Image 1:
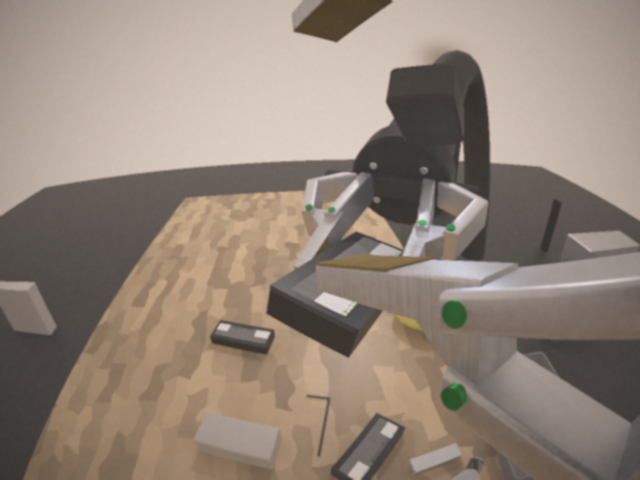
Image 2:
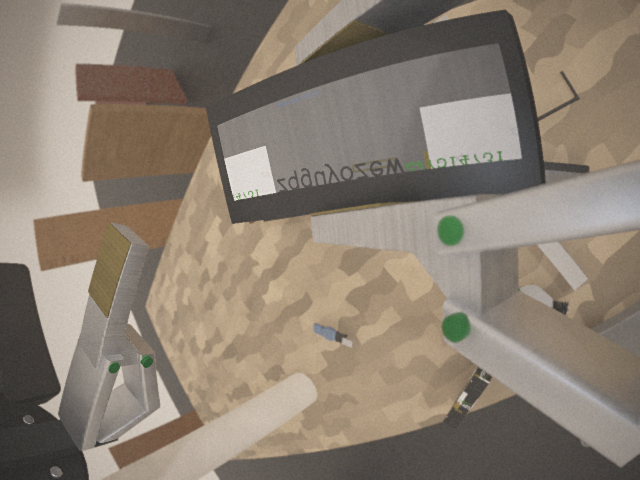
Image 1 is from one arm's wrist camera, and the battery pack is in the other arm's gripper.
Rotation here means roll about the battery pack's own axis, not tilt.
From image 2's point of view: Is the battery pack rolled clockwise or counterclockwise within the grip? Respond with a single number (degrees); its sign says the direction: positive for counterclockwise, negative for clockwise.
+12.3
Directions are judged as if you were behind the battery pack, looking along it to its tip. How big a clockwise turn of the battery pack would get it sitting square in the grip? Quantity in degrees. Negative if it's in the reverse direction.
+12.3
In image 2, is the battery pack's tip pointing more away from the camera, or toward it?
away
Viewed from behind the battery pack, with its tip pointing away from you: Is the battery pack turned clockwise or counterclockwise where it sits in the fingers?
counterclockwise
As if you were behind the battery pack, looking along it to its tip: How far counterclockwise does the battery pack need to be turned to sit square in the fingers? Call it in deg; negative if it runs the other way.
-12.3
